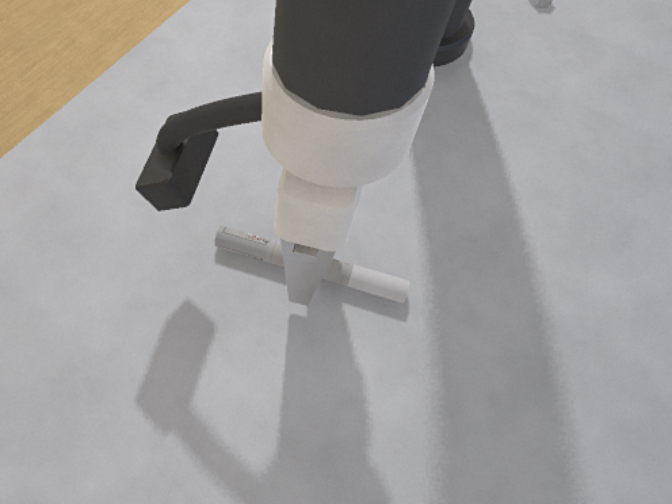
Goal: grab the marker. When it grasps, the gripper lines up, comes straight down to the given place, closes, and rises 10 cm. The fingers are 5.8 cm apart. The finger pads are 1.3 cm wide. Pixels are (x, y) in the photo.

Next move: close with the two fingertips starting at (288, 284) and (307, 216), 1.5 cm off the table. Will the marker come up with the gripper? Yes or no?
No
